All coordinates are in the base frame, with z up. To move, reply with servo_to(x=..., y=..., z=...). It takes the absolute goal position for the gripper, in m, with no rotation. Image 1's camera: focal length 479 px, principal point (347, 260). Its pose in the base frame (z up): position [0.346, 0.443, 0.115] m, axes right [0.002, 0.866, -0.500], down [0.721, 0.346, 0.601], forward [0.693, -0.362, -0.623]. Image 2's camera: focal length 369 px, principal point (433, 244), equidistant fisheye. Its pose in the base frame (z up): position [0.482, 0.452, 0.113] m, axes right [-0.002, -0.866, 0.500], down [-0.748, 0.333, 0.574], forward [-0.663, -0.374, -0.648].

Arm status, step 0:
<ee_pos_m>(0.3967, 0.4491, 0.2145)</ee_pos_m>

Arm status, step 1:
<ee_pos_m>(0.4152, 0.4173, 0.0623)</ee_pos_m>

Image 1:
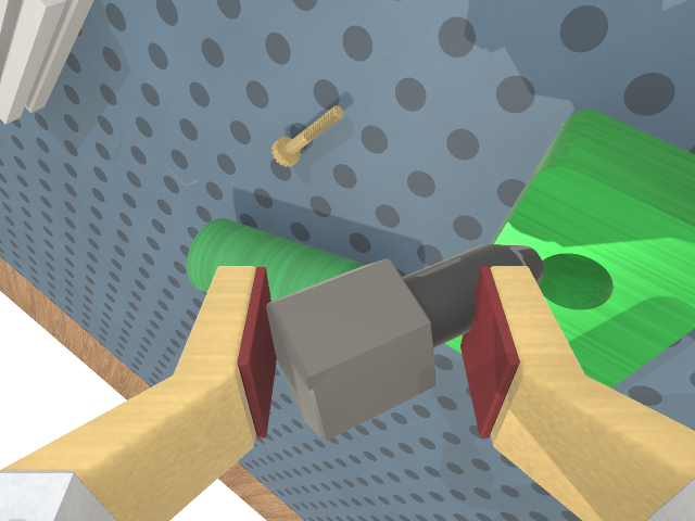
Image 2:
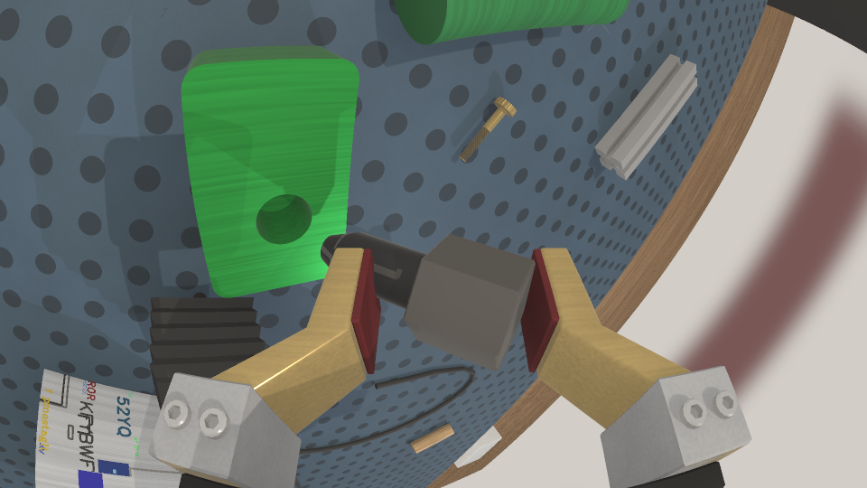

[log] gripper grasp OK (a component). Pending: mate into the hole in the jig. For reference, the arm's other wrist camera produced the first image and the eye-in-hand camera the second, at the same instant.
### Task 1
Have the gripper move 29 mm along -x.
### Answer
servo_to(x=0.3862, y=0.4173, z=0.0623)
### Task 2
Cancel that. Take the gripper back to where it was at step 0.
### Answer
servo_to(x=0.3967, y=0.4491, z=0.2145)
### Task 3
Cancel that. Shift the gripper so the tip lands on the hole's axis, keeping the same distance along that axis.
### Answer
servo_to(x=0.4235, y=0.4267, z=0.0623)
